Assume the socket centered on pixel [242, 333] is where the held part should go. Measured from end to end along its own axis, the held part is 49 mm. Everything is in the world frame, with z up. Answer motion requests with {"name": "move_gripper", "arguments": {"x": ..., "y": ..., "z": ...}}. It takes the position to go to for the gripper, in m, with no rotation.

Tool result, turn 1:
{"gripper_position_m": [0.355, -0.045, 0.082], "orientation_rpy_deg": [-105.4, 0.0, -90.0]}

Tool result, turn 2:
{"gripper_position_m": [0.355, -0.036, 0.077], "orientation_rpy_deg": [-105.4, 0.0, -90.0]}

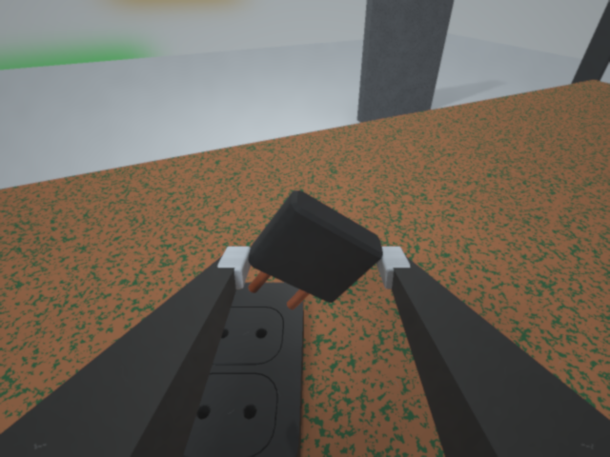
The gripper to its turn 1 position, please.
{"name": "move_gripper", "arguments": {"x": 0.355, "y": -0.045, "z": 0.082}}

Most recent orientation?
[-105.4, 0.0, -90.0]
